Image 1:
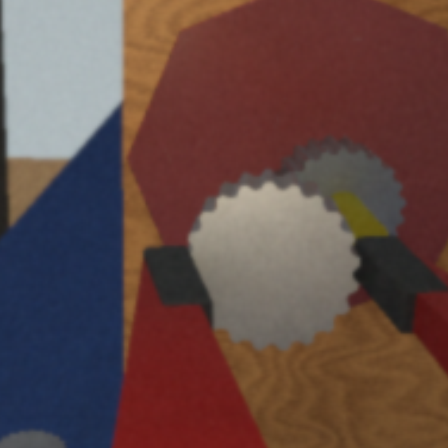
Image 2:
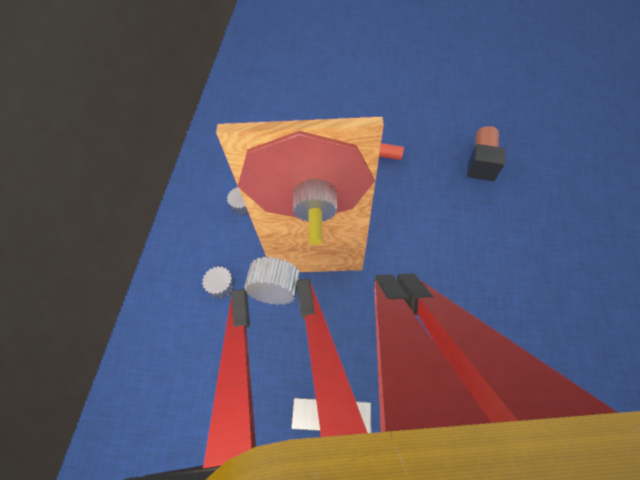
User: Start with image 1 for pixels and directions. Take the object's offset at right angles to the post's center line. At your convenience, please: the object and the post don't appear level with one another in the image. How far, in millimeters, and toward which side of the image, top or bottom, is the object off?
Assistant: Toward the top, 4.7 mm
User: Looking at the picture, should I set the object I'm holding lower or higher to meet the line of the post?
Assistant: lower
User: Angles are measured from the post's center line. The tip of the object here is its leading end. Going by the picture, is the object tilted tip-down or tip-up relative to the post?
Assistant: tip-down
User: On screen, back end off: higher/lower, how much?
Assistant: Higher, 6°
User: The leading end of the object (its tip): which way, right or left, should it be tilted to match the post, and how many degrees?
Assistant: Left, 8°
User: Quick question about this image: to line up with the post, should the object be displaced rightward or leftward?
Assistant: It should be displaced rightward.
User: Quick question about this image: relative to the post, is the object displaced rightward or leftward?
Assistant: It's displaced leftward.
